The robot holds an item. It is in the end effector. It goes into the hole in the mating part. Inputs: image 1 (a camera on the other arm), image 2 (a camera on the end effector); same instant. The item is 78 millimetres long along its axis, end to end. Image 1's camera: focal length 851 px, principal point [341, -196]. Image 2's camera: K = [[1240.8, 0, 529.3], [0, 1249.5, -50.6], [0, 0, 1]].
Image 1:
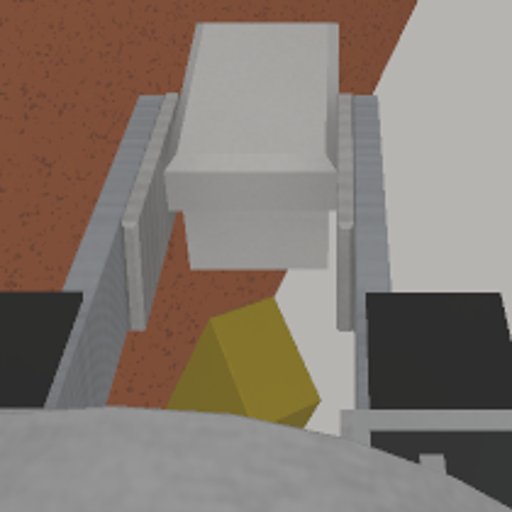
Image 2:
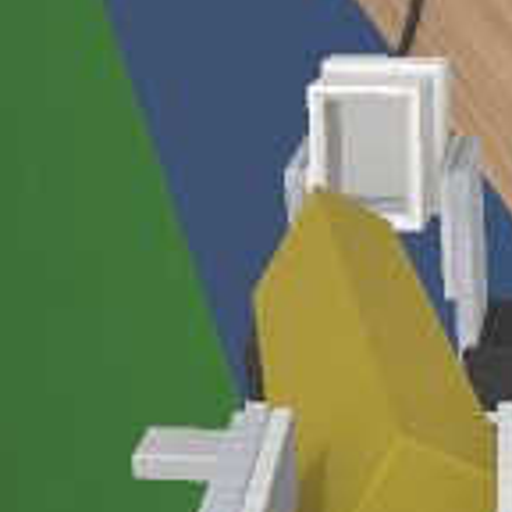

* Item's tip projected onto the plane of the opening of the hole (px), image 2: [370, 196]
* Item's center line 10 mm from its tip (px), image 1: [246, 390]
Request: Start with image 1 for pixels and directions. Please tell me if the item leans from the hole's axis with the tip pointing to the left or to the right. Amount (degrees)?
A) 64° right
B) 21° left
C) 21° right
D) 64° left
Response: C
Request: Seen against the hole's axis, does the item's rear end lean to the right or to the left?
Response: Left
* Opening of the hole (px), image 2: [364, 158]
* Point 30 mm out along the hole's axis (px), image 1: [273, 312]
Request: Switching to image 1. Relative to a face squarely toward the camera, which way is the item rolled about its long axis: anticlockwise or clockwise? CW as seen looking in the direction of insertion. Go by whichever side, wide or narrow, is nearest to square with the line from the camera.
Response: Anticlockwise
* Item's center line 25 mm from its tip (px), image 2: [341, 321]
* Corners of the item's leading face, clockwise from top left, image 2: [315, 182], [390, 219], [329, 328], [252, 292]
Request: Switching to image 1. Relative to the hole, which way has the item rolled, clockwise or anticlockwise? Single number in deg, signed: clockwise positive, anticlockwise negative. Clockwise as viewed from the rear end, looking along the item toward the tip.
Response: 31
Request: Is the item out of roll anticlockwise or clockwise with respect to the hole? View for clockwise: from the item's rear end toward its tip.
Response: Clockwise
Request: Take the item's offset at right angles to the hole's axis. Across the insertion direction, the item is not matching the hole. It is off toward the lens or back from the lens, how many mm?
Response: Toward the lens, 6.3 mm.
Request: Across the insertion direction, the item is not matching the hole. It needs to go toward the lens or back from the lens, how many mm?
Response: Back from the lens, 6.3 mm.
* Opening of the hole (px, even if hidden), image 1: [266, 195]
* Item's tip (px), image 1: [265, 357]
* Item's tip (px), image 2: [322, 255]
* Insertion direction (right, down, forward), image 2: [0.10, -0.08, 0.99]
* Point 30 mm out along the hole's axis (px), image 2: [318, 208]
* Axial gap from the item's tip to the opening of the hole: 31.9 mm
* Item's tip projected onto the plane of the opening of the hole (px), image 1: [256, 232]
